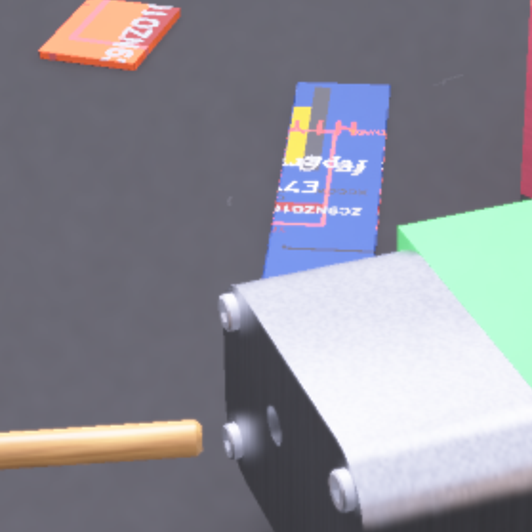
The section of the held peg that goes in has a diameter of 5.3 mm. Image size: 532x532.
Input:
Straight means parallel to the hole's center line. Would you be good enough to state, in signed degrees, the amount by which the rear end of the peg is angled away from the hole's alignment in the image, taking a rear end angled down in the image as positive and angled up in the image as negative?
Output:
-9°
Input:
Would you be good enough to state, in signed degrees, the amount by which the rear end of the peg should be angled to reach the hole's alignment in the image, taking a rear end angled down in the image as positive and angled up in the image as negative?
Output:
+9°
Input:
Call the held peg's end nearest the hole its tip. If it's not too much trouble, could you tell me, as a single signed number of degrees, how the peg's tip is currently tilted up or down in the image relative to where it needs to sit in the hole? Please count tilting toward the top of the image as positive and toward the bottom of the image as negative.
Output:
-9°
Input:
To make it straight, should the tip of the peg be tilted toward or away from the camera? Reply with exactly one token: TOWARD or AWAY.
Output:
AWAY
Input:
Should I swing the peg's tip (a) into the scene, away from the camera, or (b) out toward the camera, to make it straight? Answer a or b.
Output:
a
